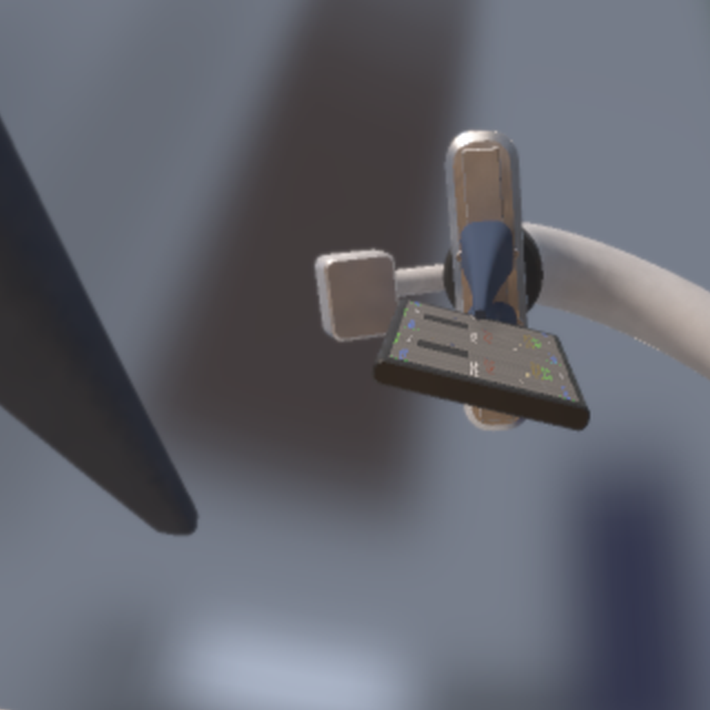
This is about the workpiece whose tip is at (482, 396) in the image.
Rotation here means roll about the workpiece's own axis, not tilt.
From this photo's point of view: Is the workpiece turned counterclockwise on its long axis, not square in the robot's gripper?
no
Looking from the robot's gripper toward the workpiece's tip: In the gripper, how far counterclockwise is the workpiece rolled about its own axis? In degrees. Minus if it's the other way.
18
